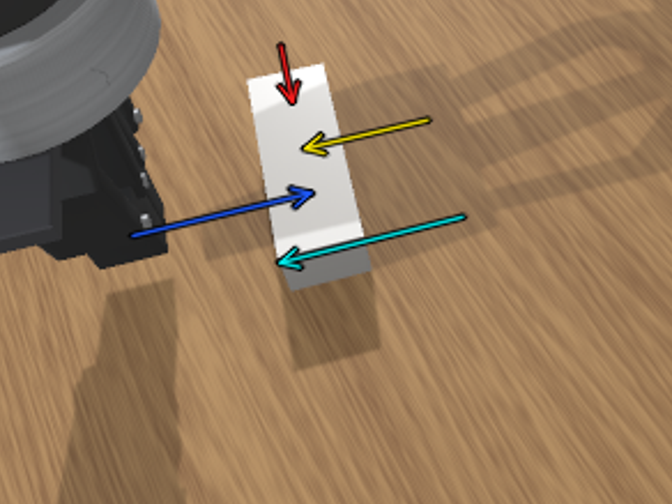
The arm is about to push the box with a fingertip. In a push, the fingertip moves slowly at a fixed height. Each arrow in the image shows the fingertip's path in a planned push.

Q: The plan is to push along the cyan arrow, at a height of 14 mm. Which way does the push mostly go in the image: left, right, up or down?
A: left

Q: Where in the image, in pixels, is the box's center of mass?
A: [307, 172]

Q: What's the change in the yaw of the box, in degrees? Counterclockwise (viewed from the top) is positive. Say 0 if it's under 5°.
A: -43
